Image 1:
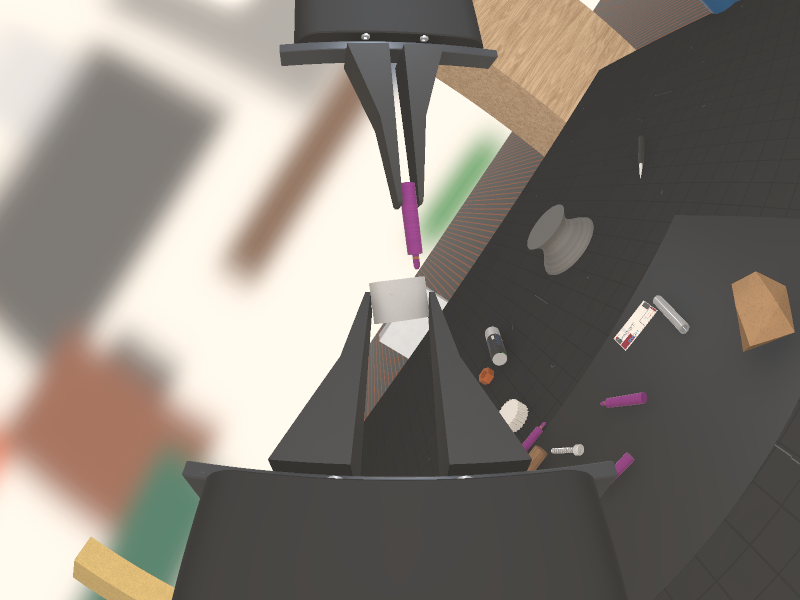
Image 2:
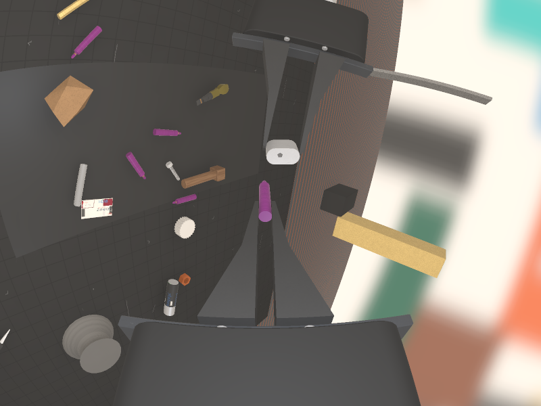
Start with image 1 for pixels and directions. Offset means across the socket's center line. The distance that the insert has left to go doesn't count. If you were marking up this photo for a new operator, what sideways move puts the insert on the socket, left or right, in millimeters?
Left, 7.5 mm
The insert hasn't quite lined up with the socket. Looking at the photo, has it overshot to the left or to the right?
It has overshot to the right.
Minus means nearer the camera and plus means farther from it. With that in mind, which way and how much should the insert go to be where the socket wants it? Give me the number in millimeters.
-22.5 mm
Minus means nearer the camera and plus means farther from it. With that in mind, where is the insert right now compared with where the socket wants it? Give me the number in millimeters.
+22.5 mm
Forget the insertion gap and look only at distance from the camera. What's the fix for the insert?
Move it toward the camera.
